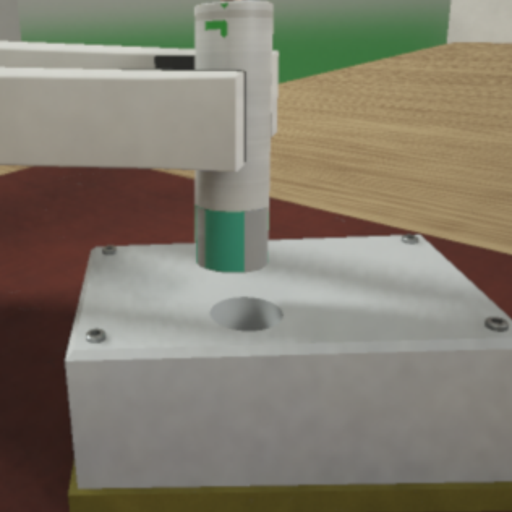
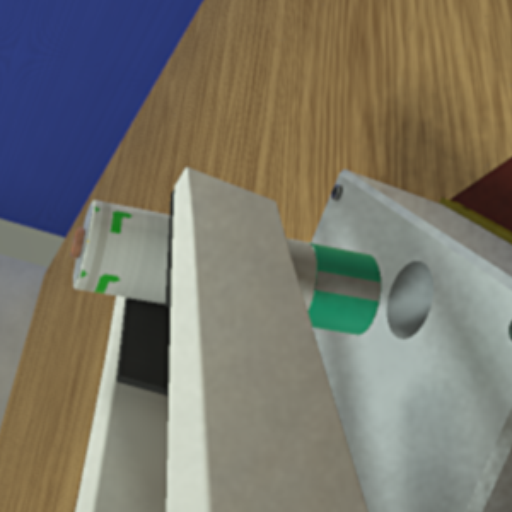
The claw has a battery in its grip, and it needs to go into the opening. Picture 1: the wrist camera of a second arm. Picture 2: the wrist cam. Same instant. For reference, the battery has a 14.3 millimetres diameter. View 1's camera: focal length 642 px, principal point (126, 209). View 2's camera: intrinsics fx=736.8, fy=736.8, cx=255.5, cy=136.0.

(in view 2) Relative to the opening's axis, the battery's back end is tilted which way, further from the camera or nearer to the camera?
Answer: further
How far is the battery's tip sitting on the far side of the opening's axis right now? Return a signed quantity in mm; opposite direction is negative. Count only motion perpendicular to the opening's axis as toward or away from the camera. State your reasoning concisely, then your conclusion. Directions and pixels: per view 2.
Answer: View 2: tip at (363, 294), opening at (409, 299)
View 1: tip at (231, 263), opening at (246, 313)
Let g be the gap along the axis, d the offset away from view 2's camera, and s the offset downward in view 2
s ≈ 1.6 mm
In view 2 it looks 7.8 mm out along the axis: 0.85 g + 0.53 d = 7.8
In view 1 it looks -3.0 mm across the axis (right is positive): 0.92 d - 0.38 s = -3.0
Solving: g = 10.8 mm, d = -2.6 mm
=> -2.6
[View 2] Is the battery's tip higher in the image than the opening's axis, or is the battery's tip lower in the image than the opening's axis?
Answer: lower
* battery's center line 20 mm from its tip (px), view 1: (232, 164)
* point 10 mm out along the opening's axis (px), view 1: (246, 268)
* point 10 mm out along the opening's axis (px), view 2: (363, 284)
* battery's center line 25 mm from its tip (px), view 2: (230, 270)
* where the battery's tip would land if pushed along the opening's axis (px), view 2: (414, 310)
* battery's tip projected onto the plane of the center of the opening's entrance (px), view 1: (231, 311)
